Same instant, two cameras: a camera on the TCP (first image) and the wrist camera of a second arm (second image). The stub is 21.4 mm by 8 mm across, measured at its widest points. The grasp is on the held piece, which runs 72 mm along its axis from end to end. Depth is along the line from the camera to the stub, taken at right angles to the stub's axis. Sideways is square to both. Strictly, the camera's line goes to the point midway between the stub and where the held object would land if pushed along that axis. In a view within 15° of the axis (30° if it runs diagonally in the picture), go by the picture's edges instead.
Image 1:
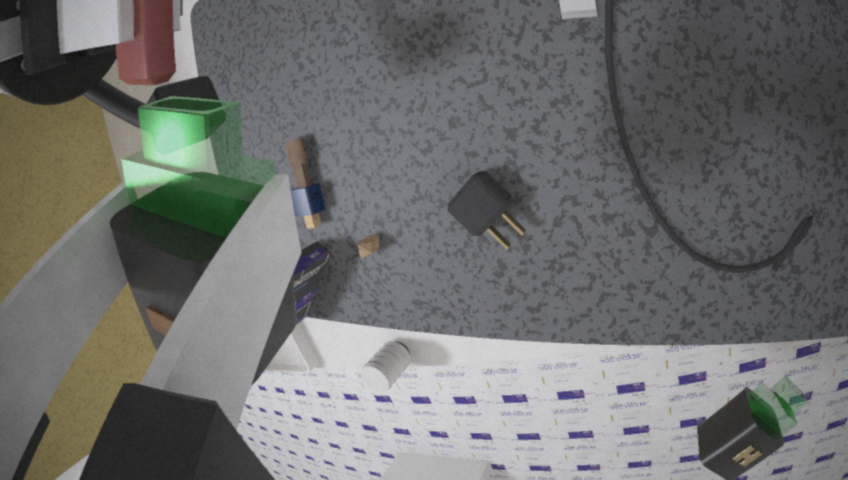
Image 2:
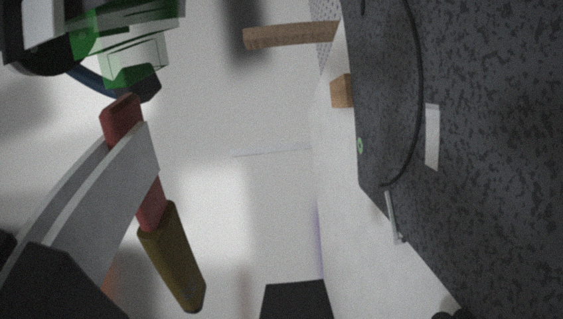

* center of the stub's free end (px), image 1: [146, 82]
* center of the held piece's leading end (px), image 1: [186, 104]
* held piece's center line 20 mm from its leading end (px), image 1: [193, 181]
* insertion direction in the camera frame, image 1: [0.09, -0.83, -0.54]
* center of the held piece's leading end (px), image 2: [138, 75]
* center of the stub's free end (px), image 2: [118, 100]
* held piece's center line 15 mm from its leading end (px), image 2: [130, 37]
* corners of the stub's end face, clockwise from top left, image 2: [101, 110], [125, 93], [133, 92], [109, 109]
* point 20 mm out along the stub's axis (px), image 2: [108, 47]
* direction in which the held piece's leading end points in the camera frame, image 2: [0.03, 0.82, 0.58]
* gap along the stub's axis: 6.7 mm
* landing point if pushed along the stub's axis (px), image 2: [141, 92]
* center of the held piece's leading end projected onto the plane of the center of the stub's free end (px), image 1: [184, 76]
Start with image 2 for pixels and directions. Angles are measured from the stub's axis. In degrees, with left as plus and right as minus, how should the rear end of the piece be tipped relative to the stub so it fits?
-4°
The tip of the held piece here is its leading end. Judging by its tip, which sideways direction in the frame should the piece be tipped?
Left
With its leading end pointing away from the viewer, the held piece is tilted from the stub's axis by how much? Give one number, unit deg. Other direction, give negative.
0
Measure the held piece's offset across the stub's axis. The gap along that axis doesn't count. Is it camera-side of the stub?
No.
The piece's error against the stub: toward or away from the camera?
Away
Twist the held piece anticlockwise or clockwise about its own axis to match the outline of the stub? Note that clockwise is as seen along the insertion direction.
anticlockwise
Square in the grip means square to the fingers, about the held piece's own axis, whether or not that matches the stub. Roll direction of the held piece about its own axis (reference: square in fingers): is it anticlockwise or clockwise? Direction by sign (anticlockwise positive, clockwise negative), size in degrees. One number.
14
